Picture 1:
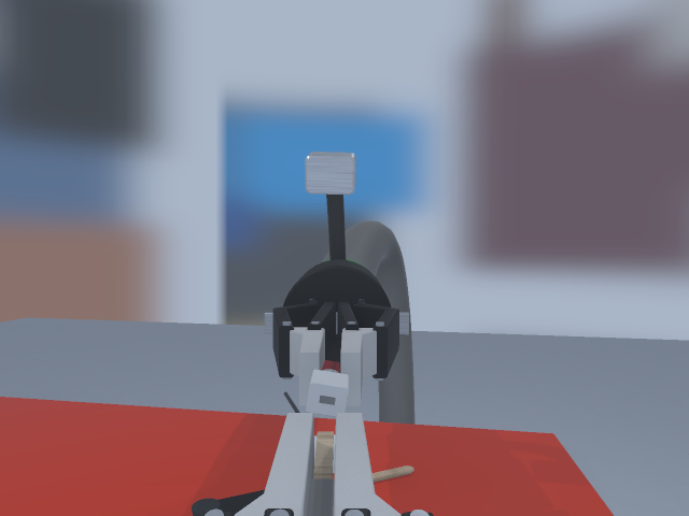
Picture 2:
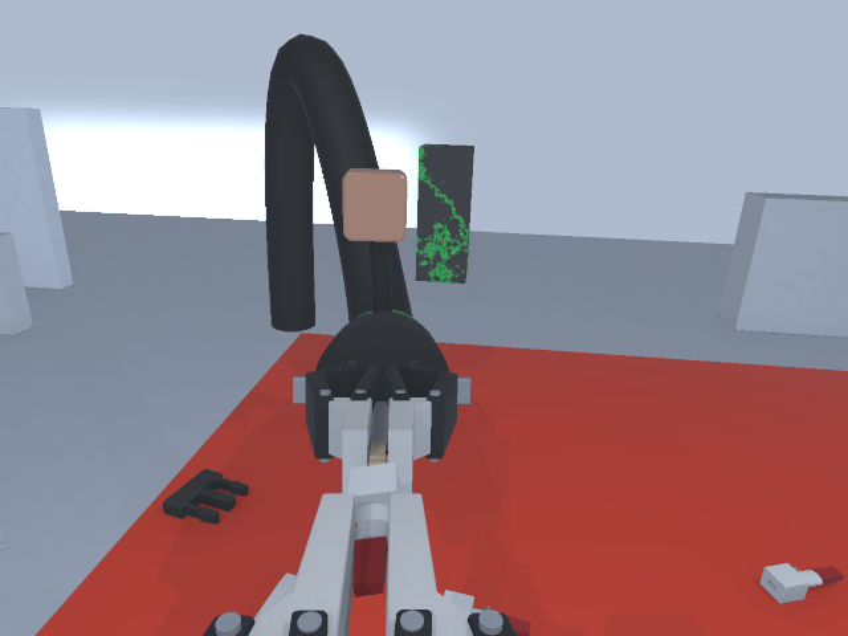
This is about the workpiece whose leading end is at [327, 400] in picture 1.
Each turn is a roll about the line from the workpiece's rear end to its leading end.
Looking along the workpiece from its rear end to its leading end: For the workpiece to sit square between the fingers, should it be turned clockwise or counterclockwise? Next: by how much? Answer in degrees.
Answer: clockwise, 9 degrees
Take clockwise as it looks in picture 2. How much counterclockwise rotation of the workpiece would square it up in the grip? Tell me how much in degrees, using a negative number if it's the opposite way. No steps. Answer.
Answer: -9
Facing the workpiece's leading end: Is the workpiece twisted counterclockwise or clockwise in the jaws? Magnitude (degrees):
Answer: clockwise, 9 degrees
